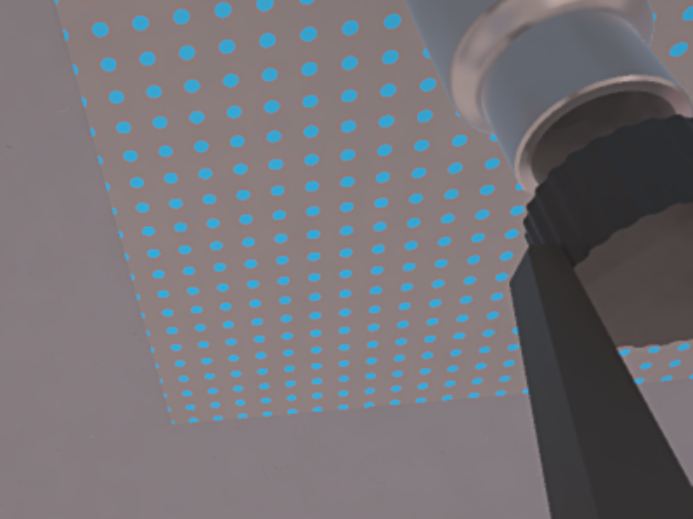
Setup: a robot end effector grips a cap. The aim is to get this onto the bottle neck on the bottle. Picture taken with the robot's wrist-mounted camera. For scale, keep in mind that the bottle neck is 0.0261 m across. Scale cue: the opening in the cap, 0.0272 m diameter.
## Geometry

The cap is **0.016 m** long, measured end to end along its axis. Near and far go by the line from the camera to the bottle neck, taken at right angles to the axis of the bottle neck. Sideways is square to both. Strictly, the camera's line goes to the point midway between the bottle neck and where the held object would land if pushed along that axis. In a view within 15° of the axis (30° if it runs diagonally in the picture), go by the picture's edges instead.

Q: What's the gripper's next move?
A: It's lined up and straight, so slide it straight on.
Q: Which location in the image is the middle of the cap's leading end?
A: (633, 200)
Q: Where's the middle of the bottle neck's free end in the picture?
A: (602, 147)
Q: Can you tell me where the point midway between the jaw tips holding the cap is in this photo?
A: (656, 257)
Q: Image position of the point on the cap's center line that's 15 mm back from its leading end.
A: (680, 274)
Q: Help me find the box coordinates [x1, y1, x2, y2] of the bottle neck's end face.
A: [519, 80, 691, 205]
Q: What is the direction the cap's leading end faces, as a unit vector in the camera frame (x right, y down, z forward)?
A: [0.01, -0.73, 0.68]
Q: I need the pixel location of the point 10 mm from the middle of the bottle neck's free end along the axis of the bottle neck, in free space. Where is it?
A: (629, 189)
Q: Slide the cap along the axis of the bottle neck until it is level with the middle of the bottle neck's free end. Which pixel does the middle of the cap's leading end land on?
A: (601, 148)
